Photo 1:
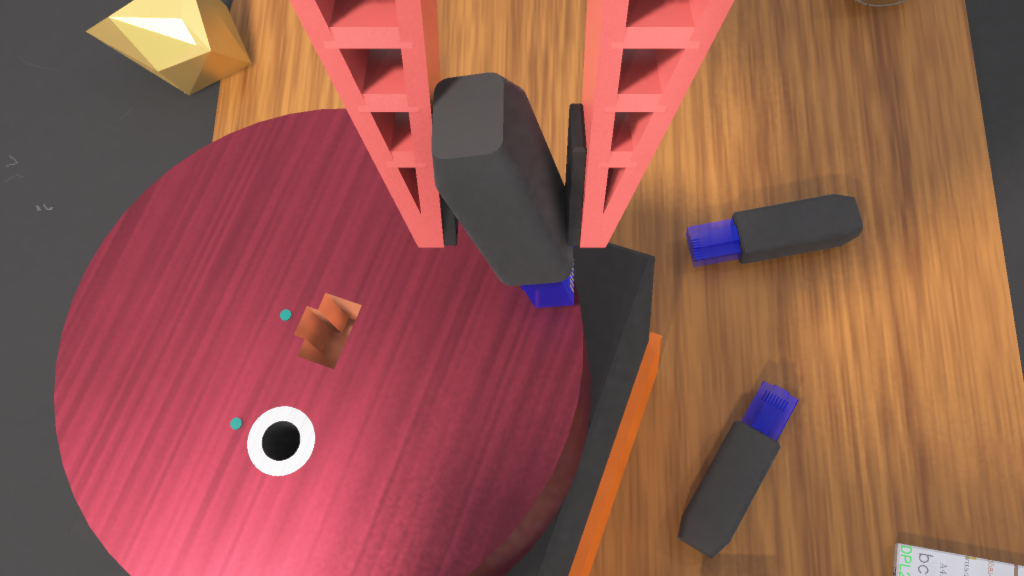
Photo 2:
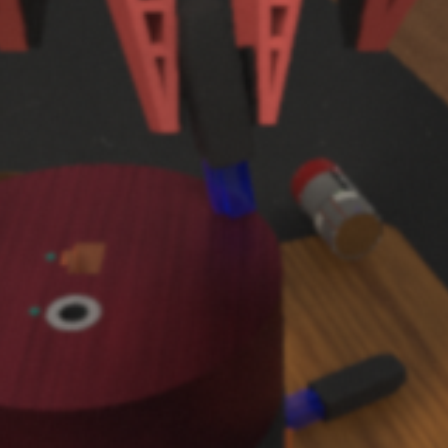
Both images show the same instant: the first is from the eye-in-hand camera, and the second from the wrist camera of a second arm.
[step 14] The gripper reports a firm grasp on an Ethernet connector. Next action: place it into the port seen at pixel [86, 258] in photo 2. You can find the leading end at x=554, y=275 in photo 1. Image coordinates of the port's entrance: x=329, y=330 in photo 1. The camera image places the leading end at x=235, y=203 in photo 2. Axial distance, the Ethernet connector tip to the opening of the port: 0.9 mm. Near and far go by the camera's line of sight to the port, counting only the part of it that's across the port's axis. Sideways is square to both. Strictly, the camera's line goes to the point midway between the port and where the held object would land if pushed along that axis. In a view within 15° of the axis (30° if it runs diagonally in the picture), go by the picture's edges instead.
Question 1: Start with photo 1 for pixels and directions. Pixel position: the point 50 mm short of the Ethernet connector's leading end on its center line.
x=474, y=128
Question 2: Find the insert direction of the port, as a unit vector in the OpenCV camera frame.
[0.11, 0.32, 0.94]
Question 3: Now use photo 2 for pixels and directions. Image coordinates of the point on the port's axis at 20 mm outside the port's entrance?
x=78, y=184
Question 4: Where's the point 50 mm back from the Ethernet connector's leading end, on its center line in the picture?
x=199, y=17
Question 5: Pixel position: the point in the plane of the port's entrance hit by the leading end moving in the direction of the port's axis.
x=235, y=206
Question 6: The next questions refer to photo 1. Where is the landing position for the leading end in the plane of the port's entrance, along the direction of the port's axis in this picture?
x=555, y=277
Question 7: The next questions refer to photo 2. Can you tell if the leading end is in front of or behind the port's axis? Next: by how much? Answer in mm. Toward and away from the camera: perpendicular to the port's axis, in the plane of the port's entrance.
Behind, 17.3 mm
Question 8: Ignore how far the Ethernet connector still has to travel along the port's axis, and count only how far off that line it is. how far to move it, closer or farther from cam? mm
closer, 17.3 mm
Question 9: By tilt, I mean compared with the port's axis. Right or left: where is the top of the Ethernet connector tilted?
left
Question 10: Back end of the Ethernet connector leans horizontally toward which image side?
Left
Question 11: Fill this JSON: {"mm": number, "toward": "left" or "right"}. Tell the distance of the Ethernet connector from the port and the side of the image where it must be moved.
{"mm": 36.3, "toward": "left"}
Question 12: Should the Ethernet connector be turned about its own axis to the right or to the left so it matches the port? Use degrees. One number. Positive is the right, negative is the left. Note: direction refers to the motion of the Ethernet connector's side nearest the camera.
-21
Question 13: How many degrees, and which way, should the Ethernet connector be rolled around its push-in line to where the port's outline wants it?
21° clockwise.
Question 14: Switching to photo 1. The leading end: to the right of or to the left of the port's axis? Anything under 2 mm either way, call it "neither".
Right
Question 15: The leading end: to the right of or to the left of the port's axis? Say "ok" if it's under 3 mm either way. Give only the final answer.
Right
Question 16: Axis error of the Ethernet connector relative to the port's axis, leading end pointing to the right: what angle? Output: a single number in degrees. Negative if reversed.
5
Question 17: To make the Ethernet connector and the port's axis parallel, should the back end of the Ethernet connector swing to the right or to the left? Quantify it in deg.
Right, 5 deg
